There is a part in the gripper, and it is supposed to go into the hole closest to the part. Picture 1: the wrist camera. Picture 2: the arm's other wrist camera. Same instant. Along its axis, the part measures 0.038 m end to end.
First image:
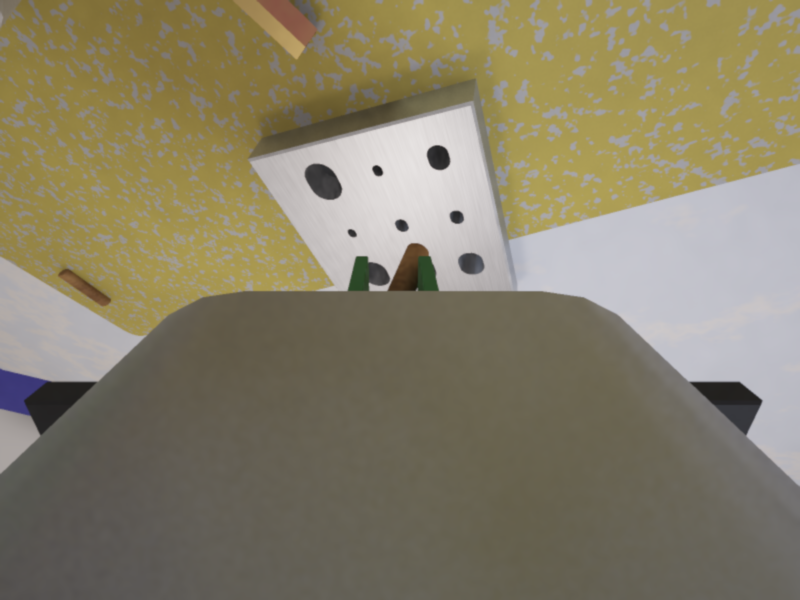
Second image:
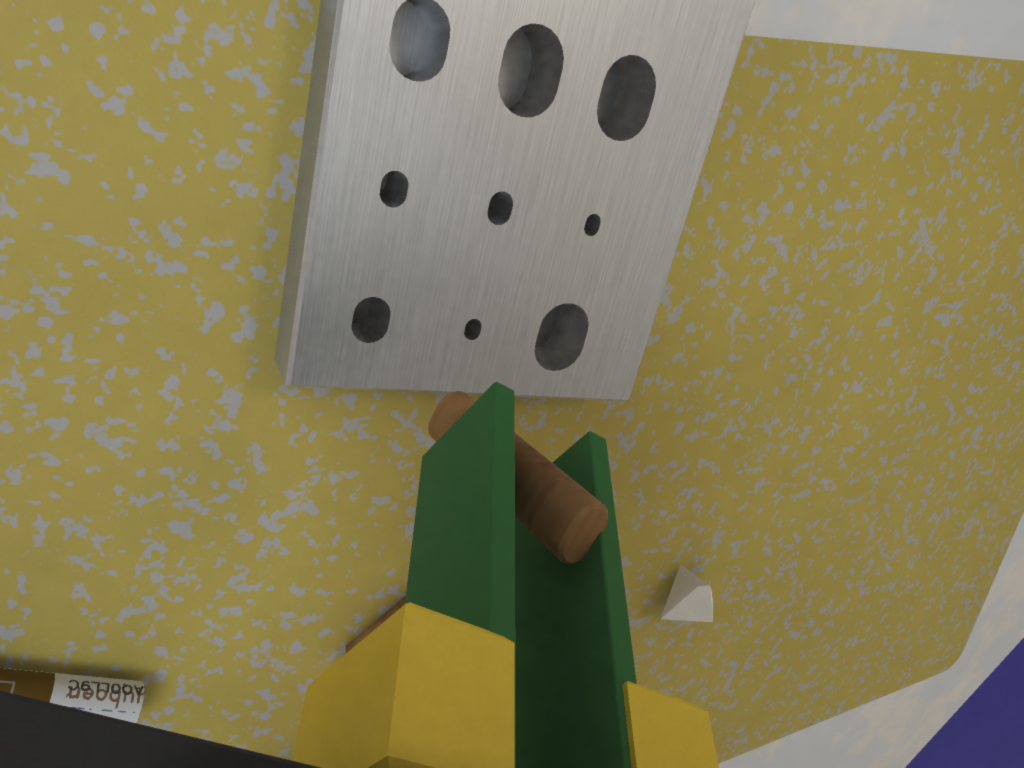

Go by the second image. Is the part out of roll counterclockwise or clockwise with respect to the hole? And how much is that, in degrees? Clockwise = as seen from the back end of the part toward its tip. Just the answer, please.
clockwise, 20°
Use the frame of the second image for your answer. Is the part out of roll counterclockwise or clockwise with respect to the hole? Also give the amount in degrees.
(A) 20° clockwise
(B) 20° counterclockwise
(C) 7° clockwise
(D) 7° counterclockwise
A
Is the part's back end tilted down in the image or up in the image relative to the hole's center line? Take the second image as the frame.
down
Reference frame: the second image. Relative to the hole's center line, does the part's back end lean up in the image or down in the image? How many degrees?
down, 2°
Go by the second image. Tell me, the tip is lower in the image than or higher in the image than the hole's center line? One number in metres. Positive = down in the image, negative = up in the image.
-0.0003
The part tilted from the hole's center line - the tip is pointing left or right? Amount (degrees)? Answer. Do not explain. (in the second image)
left, 10°
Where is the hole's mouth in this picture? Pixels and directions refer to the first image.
(438, 158)
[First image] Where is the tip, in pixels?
(418, 252)
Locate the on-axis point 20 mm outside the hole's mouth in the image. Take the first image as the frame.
(432, 190)
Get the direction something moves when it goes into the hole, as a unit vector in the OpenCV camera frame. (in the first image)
[0.18, -0.78, 0.60]
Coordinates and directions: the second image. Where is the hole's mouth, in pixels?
(371, 320)
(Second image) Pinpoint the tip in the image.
(448, 414)
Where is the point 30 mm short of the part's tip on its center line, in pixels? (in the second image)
(550, 504)
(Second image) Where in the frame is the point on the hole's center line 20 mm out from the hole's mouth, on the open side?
(395, 352)
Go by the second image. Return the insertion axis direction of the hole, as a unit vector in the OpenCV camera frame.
[-0.41, -0.41, 0.81]
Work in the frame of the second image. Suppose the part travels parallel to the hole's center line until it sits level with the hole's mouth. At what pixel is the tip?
(374, 318)
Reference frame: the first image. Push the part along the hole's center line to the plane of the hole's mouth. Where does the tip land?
(437, 159)
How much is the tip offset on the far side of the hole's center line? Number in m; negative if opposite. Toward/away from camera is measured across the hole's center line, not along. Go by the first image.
0.0008
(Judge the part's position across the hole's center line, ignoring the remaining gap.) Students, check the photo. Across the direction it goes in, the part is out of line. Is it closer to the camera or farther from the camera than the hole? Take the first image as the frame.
Farther
